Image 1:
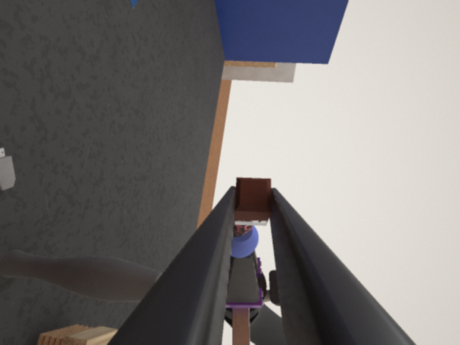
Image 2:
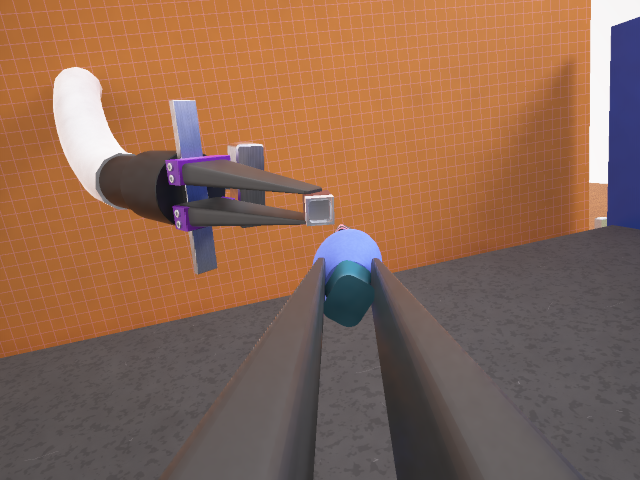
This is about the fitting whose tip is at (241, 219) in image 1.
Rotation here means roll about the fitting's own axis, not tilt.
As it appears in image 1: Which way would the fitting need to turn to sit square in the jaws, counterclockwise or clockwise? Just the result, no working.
Clockwise
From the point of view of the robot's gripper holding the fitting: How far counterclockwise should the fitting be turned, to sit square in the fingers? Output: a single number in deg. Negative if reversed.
+29
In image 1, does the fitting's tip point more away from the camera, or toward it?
Toward
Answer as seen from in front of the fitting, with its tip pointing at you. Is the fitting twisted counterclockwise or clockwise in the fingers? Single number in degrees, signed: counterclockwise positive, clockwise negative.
+29
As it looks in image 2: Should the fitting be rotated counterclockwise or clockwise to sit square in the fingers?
Counterclockwise
